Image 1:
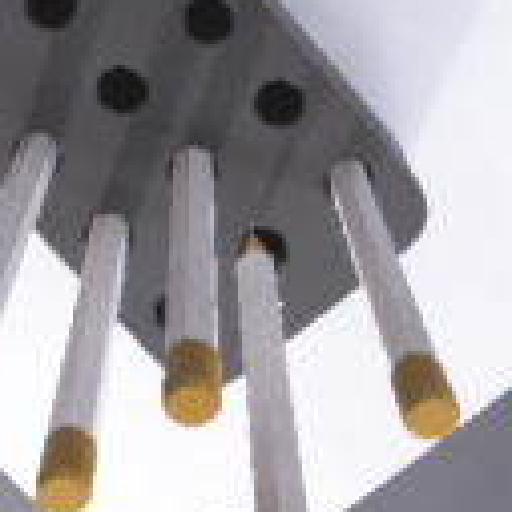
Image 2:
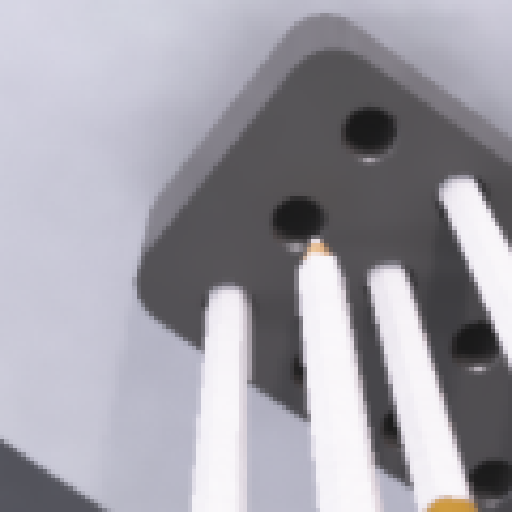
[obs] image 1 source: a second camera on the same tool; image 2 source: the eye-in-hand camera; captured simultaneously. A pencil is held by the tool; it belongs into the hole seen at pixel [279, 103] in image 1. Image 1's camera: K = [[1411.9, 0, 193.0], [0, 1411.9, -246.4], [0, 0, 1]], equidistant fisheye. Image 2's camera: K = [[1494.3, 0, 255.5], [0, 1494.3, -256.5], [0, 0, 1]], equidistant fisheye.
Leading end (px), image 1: x=252, y=237
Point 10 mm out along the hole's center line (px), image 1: x=282, y=116
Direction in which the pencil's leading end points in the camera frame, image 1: [0.00, 0.00, 1.00]
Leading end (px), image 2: x=315, y=240
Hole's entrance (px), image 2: x=319, y=370
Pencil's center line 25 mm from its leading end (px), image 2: x=321, y=286
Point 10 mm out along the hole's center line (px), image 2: x=322, y=391
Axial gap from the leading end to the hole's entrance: 2 mm
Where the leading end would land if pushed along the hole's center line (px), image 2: x=315, y=237
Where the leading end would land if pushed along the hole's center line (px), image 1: x=251, y=234

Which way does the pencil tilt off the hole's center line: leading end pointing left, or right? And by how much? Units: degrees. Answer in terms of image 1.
0°

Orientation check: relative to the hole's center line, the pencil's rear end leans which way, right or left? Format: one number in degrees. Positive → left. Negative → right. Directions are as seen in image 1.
0

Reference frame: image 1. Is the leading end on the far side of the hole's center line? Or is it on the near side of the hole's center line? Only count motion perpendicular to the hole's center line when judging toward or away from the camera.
Far side

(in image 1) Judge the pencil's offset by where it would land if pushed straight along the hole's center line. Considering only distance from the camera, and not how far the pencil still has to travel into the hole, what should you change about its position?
Move it closer to the camera

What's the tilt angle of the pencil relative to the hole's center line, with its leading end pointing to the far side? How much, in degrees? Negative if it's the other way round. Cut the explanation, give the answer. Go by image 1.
0

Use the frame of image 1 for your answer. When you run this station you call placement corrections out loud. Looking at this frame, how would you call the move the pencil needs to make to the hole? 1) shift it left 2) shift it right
2

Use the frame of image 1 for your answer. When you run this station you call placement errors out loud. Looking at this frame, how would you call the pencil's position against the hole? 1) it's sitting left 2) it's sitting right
1
